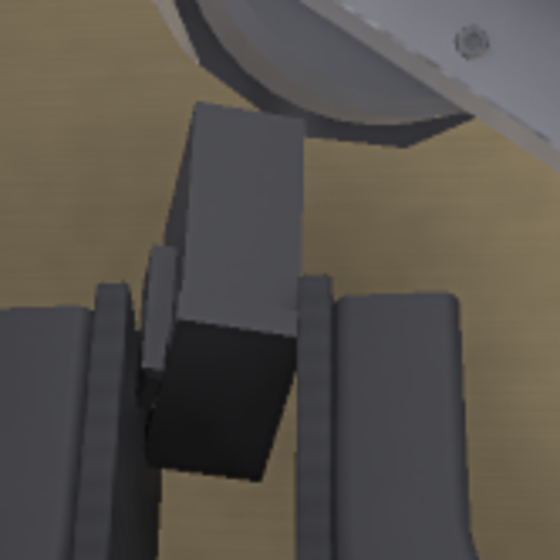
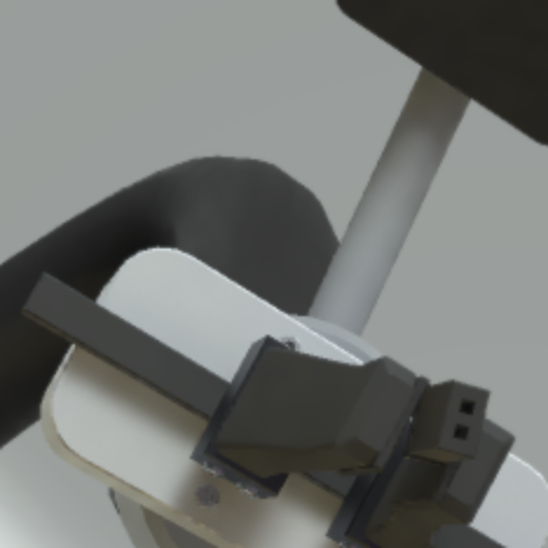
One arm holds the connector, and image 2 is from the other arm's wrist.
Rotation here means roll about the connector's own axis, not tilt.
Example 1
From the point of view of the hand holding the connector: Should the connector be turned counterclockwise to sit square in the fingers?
Yes

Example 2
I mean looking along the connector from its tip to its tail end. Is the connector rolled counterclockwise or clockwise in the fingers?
Counterclockwise

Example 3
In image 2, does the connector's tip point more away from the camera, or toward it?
Toward
